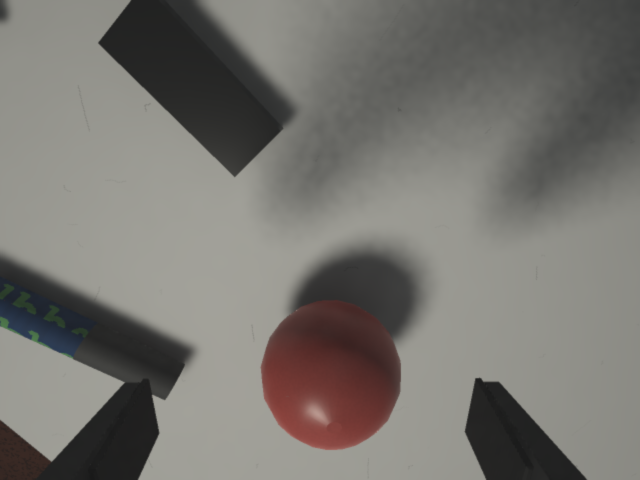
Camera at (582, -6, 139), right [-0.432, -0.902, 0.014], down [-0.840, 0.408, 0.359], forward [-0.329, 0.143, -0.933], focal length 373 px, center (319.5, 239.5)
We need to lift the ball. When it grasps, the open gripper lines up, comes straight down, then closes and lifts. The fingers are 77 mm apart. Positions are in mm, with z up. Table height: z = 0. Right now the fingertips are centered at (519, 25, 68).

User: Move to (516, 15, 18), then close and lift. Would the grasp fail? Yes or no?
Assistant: Yes

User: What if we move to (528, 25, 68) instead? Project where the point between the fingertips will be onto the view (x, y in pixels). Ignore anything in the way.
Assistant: (295, 377)

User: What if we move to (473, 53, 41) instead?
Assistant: (298, 461)

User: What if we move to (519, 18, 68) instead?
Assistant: (337, 396)

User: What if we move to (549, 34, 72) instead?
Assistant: (214, 336)
